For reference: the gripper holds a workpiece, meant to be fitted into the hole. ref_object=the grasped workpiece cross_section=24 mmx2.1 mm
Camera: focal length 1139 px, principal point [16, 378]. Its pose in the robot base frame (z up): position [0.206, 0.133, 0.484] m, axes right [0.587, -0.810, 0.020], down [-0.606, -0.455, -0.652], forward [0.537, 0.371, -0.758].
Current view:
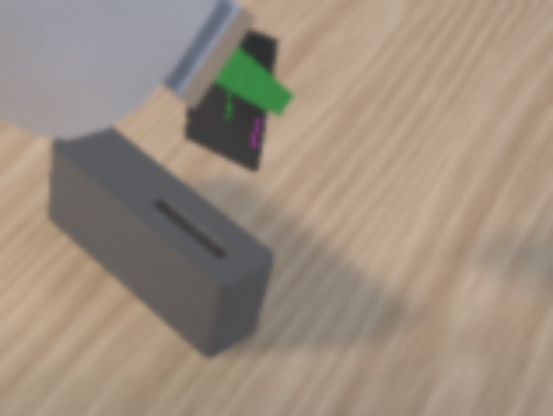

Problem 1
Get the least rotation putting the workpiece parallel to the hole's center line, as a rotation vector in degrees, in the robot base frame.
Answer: [8, -10, 0]
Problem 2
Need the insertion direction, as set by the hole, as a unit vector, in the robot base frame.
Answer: [0.00, 0.00, -1.00]
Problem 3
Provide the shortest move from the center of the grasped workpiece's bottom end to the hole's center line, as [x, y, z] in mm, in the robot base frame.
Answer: [-0.5, 3.8, 0.0]
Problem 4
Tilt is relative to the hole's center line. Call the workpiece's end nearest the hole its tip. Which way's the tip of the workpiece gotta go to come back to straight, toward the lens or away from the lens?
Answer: Away
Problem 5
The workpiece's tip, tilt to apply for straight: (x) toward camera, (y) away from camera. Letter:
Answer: y
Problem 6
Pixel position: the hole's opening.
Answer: [191, 227]
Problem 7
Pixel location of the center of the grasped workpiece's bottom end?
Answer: [220, 154]
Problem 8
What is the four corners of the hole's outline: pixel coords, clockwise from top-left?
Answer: [154, 204], [164, 198], [230, 251], [219, 257]
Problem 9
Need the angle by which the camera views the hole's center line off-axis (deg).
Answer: 49 deg
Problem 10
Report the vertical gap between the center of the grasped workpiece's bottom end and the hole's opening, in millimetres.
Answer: 25.5 mm
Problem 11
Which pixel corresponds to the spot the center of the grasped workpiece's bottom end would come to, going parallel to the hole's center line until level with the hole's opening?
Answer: [205, 232]
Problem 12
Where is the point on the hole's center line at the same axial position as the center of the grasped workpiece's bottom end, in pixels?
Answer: [205, 149]
